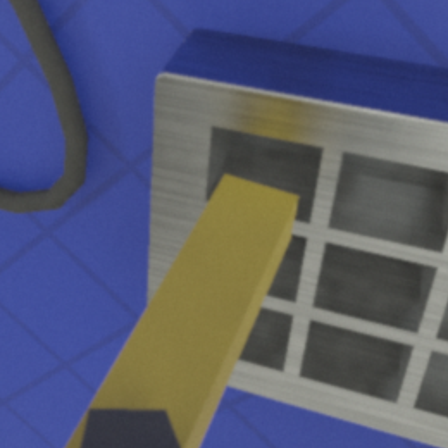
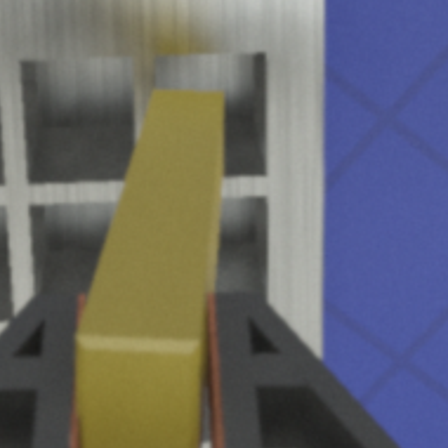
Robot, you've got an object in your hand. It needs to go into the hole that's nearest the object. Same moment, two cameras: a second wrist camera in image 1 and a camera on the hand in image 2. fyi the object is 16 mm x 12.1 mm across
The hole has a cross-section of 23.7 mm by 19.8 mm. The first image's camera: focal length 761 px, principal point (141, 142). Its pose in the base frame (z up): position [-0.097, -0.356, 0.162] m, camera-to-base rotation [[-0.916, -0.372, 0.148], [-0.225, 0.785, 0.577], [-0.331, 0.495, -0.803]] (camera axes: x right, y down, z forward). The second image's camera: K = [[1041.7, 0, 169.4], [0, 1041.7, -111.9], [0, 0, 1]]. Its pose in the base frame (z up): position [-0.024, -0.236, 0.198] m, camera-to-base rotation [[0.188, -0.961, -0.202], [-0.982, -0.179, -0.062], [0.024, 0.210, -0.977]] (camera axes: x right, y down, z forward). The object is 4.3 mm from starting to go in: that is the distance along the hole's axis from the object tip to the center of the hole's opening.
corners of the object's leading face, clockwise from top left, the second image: (158, 92), (219, 94), (218, 174), (158, 171)
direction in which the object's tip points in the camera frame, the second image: [0.08, -0.12, 0.99]
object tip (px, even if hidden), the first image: (259, 203)
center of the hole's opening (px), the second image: (211, 117)
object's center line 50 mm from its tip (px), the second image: (163, 271)
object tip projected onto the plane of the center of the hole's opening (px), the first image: (263, 192)
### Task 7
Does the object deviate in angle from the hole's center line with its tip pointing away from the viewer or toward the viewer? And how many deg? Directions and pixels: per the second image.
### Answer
away, 6 deg
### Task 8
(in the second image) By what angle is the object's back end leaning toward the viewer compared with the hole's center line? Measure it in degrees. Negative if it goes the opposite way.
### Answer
6
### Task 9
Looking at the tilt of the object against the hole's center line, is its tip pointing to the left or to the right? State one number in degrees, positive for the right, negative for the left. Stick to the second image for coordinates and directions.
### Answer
5
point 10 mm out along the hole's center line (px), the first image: (251, 201)
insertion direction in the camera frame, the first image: [0.33, -0.50, 0.80]
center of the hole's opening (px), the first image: (261, 175)
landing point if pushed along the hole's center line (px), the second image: (187, 122)
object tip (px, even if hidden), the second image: (188, 133)
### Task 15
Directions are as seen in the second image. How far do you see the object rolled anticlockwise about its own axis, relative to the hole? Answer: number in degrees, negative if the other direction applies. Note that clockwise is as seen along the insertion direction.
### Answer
-2
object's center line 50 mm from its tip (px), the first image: (165, 388)
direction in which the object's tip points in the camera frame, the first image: [0.42, -0.56, 0.72]
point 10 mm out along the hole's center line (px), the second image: (215, 142)
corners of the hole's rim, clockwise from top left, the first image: (211, 125), (323, 147), (310, 224), (205, 200)
